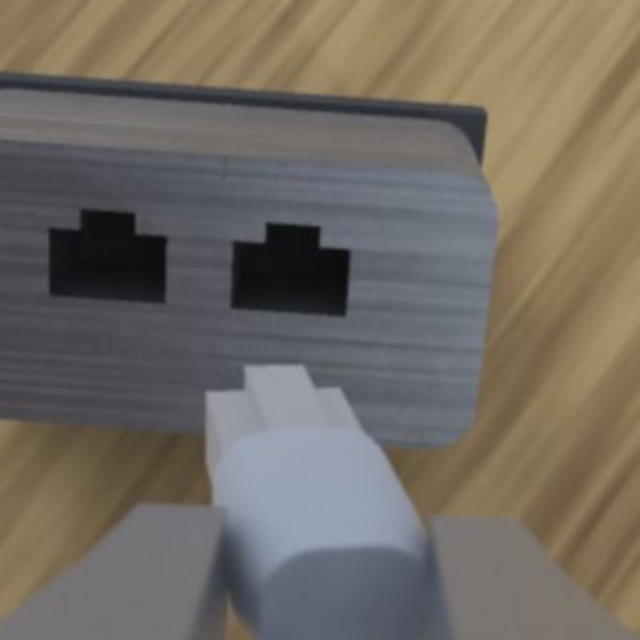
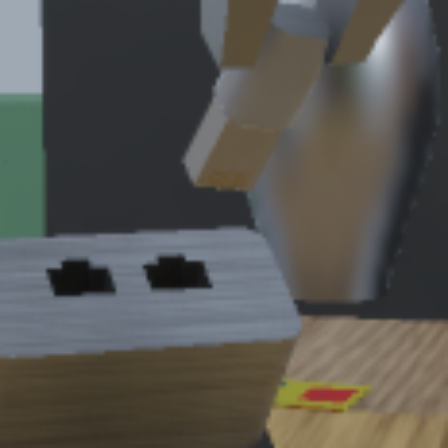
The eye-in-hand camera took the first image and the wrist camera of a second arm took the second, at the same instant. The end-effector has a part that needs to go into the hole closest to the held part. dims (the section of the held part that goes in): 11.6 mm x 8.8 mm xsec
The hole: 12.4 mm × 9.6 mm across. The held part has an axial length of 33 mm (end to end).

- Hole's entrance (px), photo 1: (290, 279)
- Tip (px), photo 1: (272, 424)
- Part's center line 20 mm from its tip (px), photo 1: (311, 524)
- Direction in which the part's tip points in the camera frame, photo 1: [-0.18, -0.41, 0.90]
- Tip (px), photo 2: (216, 177)
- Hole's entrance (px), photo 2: (177, 275)
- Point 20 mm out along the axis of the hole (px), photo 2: (199, 196)
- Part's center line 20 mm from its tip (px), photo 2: (263, 85)
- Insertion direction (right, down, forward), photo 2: [-0.13, 0.65, 0.75]
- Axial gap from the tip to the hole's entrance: 28.7 mm
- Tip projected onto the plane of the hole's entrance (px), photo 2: (184, 293)
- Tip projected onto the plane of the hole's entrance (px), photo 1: (287, 323)

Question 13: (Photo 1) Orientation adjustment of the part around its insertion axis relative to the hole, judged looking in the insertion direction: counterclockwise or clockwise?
clockwise

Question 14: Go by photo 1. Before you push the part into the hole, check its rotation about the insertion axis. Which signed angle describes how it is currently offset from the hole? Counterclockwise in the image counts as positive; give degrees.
+2°

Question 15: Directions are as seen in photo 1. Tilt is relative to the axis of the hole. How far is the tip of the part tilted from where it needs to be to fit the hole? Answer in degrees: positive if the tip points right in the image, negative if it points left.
-11°

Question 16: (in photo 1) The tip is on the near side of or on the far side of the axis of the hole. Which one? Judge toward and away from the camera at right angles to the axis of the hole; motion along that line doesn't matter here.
Far side

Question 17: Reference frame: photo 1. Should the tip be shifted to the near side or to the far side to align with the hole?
Near side

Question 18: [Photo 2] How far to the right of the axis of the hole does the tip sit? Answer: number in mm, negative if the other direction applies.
+2.1

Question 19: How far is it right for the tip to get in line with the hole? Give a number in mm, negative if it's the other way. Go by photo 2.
-2.1
